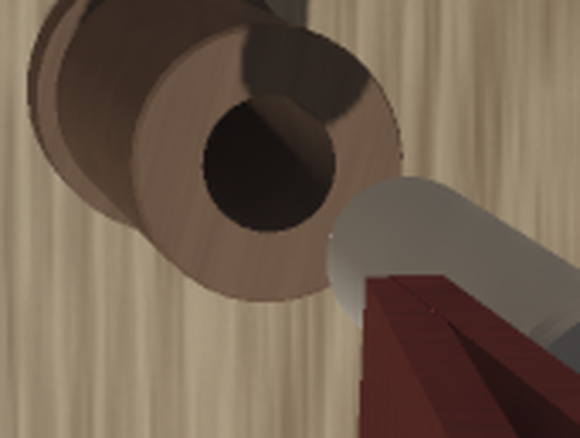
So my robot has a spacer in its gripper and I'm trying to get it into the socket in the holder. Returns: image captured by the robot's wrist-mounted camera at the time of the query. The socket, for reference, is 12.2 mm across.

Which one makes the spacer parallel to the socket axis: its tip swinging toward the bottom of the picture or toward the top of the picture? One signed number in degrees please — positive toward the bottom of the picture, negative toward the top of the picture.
0
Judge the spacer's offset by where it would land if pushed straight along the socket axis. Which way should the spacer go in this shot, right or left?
It should go right.
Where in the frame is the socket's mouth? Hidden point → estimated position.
(269, 163)
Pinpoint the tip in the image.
(409, 260)
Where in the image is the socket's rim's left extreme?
(202, 165)
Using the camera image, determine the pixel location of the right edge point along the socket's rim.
(335, 162)
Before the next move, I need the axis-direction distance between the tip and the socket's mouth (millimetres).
27.8
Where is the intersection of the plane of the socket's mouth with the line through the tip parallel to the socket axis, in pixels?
(260, 159)
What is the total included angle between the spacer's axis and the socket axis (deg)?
4
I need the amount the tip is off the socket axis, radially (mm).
0.9
